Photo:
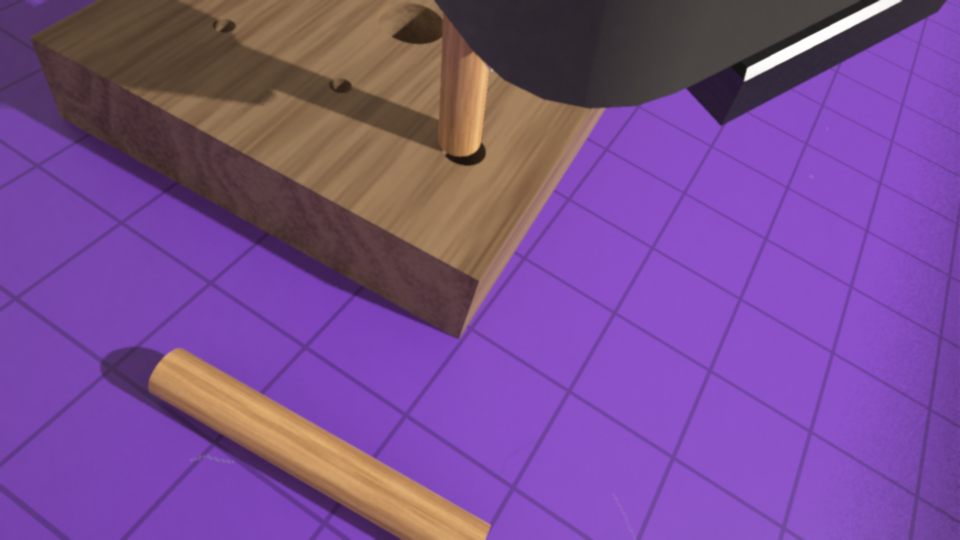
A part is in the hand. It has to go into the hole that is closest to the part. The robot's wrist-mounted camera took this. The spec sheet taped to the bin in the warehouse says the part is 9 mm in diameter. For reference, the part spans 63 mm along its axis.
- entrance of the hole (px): (463, 149)
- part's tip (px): (459, 140)
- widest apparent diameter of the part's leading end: 42 px
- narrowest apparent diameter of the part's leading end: 32 px
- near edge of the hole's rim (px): (459, 164)
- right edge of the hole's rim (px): (485, 154)
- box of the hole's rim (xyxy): [440, 132, 486, 165]
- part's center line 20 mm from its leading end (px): (465, 66)
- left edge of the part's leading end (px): (438, 136)
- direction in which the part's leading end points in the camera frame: [-0.08, 0.52, 0.85]
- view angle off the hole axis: 47 degrees
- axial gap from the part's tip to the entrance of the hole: 0.8 mm
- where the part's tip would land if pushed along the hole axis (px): (458, 142)
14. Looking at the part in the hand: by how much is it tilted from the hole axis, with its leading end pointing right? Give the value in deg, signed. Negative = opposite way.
6
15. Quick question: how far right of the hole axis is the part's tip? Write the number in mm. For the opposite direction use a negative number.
-1.3
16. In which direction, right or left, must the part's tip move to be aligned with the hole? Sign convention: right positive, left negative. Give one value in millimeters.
1.3
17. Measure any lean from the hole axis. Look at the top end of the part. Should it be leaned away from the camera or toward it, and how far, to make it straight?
Away from the camera, 6 degrees
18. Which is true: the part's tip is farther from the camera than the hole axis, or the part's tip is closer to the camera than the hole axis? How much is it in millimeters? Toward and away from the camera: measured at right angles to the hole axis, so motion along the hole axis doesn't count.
farther, 1.5 mm
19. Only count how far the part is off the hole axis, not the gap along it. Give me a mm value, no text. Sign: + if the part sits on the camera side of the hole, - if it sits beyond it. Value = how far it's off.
-1.5
